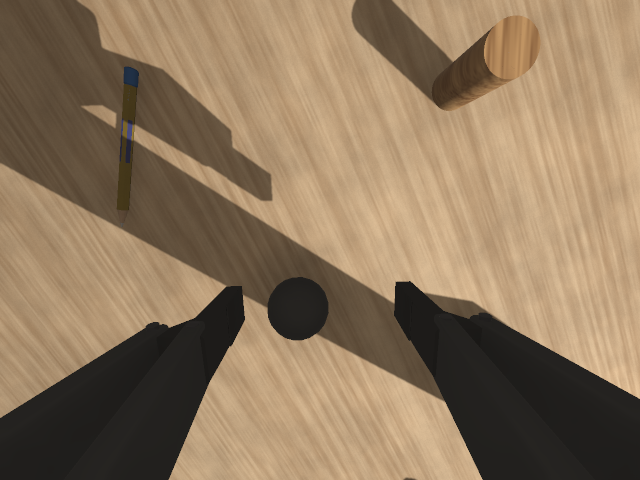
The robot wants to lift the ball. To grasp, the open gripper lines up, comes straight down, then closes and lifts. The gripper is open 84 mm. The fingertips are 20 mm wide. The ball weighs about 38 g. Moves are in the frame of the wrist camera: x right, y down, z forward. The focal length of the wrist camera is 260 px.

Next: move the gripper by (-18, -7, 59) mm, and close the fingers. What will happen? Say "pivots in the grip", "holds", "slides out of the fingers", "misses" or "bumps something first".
slides out of the fingers

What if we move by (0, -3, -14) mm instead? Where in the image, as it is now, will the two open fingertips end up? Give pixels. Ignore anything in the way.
(235, 304) and (402, 299)

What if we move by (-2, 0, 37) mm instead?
(256, 290) and (376, 286)

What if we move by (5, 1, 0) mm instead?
(252, 304) and (403, 300)

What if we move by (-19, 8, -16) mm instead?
(196, 328) and (366, 323)
